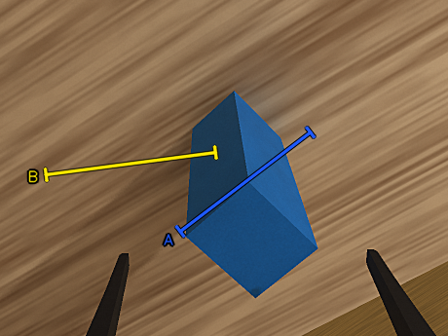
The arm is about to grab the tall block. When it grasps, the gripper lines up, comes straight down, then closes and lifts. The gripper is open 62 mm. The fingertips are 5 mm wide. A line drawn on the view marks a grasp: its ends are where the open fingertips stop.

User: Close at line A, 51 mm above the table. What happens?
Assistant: It's held firmly, and lifts cleanly.
